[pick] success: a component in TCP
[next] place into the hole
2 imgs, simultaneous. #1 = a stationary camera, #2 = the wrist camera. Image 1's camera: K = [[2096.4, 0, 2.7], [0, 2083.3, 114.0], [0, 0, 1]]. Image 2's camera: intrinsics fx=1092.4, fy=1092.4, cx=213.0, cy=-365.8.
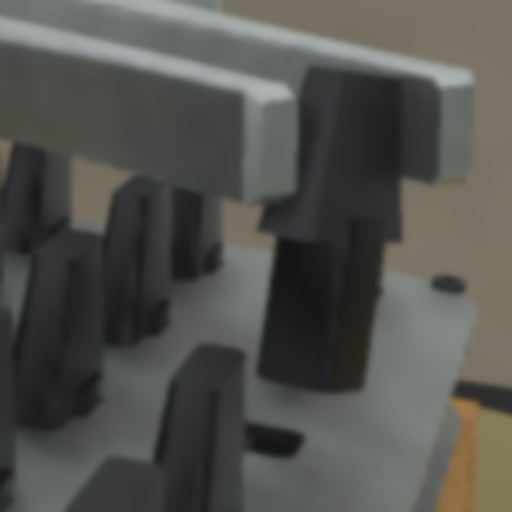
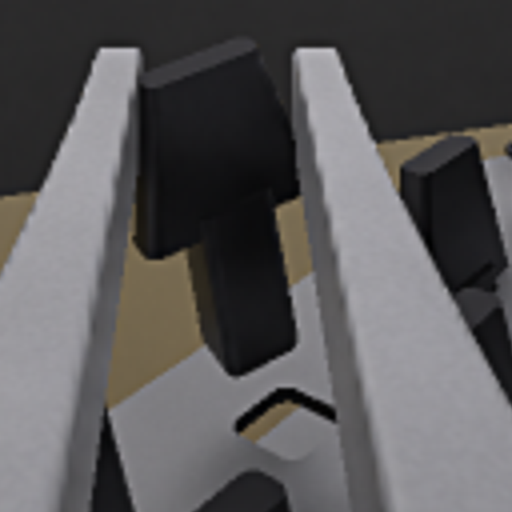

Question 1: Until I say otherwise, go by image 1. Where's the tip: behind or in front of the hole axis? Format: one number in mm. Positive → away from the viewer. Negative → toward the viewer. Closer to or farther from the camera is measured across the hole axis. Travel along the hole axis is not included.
-0.7

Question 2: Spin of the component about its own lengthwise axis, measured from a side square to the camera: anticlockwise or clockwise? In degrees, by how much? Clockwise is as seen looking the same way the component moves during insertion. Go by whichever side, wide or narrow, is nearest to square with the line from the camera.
clockwise, 29°

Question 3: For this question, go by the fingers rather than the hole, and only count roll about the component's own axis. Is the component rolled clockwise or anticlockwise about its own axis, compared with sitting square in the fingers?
anticlockwise

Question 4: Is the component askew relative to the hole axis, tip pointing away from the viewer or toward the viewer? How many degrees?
toward, 9°

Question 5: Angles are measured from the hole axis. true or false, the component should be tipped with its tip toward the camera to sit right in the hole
false

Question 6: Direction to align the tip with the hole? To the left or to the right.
left

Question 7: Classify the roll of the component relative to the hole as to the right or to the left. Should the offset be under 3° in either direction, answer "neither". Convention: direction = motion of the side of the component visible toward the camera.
left

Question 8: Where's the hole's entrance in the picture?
[254, 438]

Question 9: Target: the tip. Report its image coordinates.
[309, 384]

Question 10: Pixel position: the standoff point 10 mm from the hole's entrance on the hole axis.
[264, 360]

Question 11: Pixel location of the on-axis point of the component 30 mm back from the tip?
[345, 140]

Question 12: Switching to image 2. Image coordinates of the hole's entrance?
[288, 421]

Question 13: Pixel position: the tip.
[250, 341]

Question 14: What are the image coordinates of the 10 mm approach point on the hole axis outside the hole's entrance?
[282, 340]

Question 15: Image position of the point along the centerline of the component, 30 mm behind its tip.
[209, 123]

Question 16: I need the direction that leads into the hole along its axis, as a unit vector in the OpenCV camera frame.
[0.07, 0.99, -0.07]

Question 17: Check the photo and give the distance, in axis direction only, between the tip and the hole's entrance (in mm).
8.0 mm

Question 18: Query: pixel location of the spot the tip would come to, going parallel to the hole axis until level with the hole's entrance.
[254, 404]

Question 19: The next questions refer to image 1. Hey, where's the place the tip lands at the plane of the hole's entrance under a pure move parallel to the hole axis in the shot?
[301, 446]

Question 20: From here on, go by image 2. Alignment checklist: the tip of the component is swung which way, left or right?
right

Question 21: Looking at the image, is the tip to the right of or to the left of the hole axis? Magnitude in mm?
left, 4.3 mm

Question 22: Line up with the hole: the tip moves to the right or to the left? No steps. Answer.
right

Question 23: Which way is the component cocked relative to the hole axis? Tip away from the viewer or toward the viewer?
away

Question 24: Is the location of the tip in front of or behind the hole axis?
behind

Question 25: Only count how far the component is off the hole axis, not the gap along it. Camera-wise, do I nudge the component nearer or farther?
nearer
